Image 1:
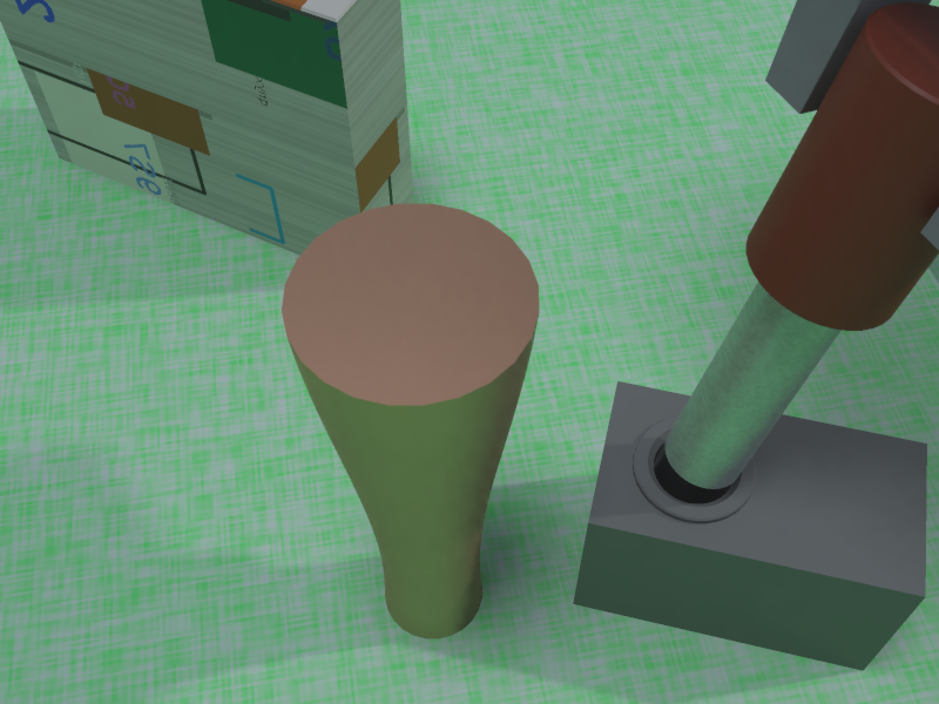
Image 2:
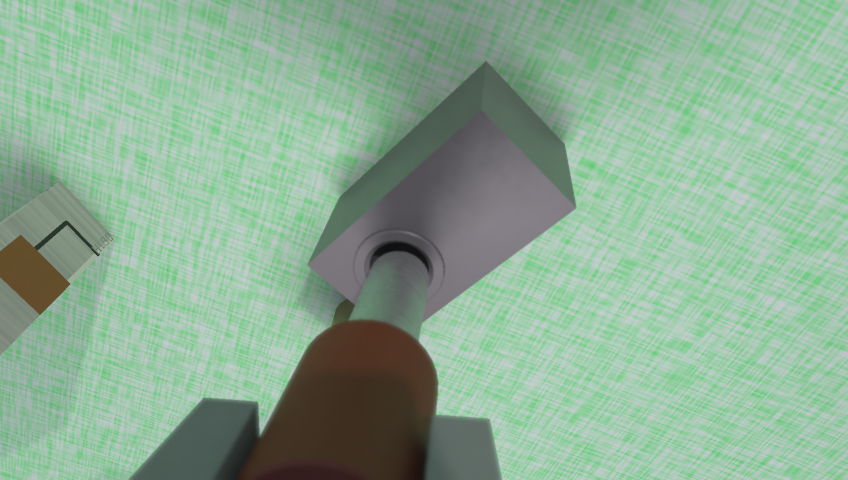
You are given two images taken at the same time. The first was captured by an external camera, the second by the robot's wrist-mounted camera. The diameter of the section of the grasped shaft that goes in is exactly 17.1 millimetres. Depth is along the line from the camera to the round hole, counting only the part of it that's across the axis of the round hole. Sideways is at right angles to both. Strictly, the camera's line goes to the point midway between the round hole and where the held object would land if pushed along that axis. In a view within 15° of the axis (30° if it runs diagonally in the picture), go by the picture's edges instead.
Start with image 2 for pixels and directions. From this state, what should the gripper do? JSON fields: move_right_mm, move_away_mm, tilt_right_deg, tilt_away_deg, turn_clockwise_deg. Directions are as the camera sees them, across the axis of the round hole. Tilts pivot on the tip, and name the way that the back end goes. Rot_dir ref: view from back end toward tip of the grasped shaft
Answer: {"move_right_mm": -0.8, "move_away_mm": 0.5, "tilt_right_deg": 1, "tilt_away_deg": 13, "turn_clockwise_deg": 0}
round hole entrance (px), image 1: (694, 465)
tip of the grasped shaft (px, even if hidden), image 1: (701, 457)
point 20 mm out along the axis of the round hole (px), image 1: (710, 416)
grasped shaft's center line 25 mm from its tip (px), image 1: (747, 386)
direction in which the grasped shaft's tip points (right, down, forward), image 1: [-0.22, 0.63, 0.74]
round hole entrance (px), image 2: (398, 270)
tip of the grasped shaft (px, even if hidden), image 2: (399, 278)
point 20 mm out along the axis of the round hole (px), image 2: (387, 312)
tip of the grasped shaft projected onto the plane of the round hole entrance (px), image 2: (401, 270)
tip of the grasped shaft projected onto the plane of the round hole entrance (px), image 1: (698, 467)
